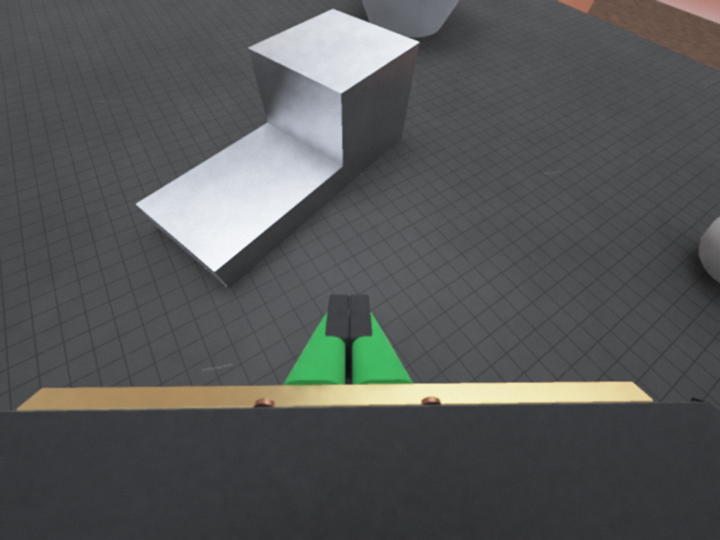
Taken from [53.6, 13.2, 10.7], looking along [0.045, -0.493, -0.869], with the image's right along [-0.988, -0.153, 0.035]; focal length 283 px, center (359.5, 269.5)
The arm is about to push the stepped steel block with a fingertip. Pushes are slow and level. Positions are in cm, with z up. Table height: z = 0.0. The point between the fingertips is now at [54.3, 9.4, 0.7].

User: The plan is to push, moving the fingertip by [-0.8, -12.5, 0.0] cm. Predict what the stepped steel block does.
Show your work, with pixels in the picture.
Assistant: The push goes from [349, 313] to [398, 117].
In the picture, it goes mostly up.
The center of mass is at [314, 127]. Projected to the push's height, it's at [316, 148].
The push's line passes right of the center of mass.
Pushing up, right of the center of mass, turns it counterclockwise.
Answer: It slides, and turns counterclockwise by about 20° (seen from above).

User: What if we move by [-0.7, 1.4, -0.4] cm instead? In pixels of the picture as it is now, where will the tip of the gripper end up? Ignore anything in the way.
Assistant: [361, 356]
